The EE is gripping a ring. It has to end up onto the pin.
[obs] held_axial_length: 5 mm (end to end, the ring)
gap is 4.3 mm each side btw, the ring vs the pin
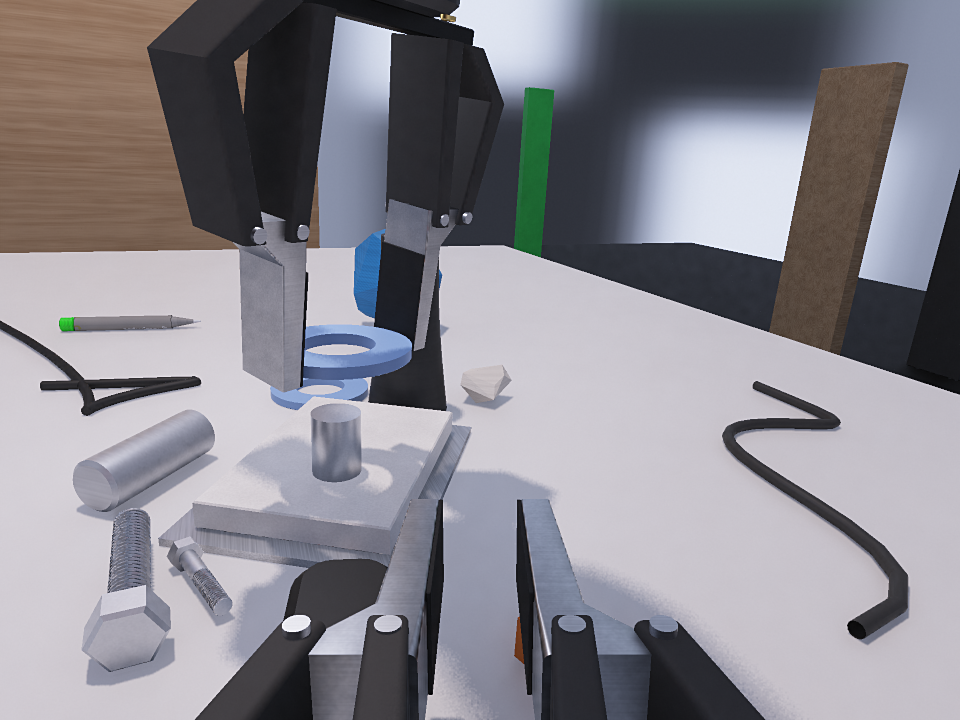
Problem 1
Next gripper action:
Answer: It's lined up and straight, so slide it straight on.
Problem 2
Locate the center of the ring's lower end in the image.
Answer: (338, 355)
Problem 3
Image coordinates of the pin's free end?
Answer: (335, 412)
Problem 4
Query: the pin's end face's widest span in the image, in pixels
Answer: 51 px
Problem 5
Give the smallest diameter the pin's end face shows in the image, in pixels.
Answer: 19 px
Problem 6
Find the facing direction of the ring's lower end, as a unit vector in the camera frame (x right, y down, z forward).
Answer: [-0.05, 0.95, 0.31]
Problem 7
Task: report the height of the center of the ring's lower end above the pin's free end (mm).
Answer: 23.9 mm
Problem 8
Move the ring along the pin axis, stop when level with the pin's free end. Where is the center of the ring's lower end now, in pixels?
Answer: (339, 412)
